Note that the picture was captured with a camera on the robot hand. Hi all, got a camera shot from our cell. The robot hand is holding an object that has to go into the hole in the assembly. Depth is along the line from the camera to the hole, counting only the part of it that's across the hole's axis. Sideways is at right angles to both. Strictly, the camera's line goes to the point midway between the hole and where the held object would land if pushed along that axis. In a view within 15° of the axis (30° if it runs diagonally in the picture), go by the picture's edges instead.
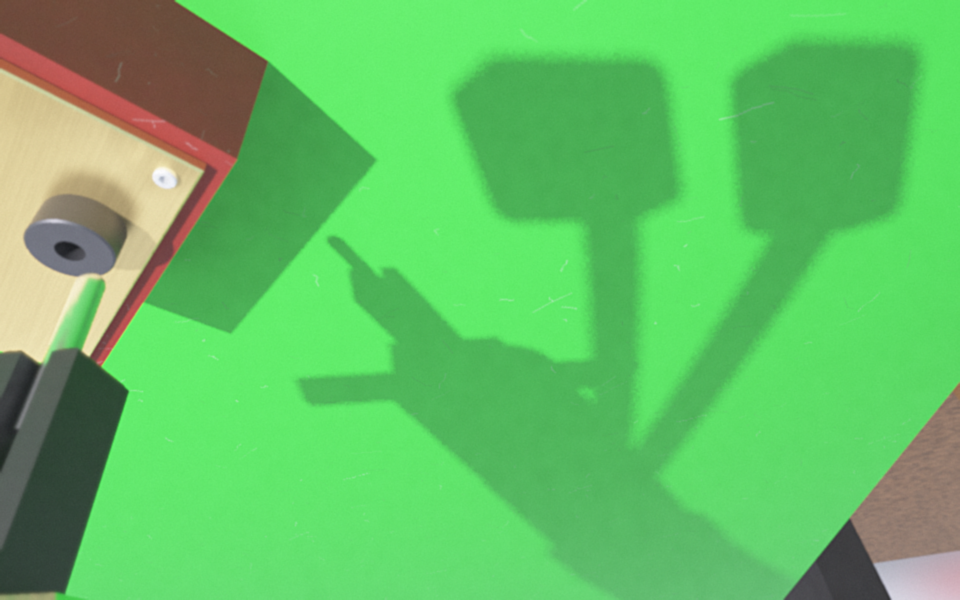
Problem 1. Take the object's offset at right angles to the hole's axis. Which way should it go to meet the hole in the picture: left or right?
Left

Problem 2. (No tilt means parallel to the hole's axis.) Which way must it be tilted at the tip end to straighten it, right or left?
right

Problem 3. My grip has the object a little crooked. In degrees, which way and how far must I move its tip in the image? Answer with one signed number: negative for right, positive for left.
-3°

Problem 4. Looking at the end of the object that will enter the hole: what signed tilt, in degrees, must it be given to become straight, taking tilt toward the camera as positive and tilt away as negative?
-8°

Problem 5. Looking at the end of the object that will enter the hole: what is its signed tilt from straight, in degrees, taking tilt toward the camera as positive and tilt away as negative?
8°
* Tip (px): (94, 275)
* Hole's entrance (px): (69, 251)
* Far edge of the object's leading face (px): (93, 277)
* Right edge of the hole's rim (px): (85, 257)
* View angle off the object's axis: 59 degrees
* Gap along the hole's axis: 7.5 mm
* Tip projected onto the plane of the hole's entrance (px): (107, 249)
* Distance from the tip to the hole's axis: 7.5 mm
